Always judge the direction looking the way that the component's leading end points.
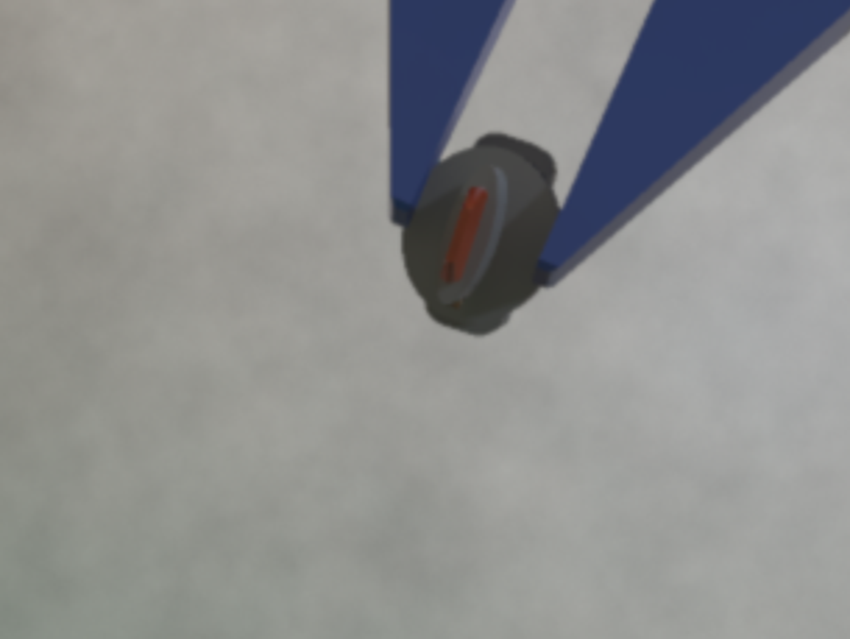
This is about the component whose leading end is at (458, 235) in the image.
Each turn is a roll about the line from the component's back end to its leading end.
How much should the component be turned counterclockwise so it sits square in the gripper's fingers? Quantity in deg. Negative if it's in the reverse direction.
4
